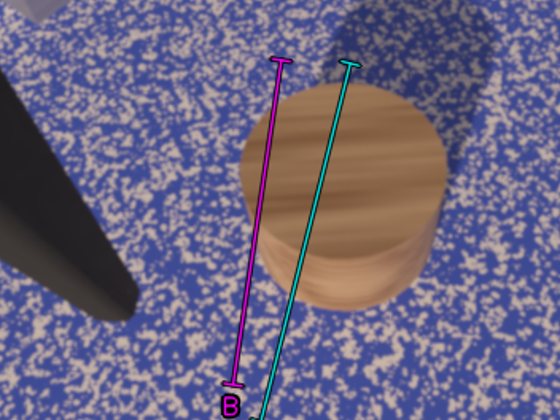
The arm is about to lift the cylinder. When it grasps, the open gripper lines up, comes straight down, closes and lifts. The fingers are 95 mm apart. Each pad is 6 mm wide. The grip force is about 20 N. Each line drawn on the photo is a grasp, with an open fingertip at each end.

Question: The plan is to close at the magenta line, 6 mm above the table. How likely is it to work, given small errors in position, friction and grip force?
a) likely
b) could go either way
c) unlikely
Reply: c
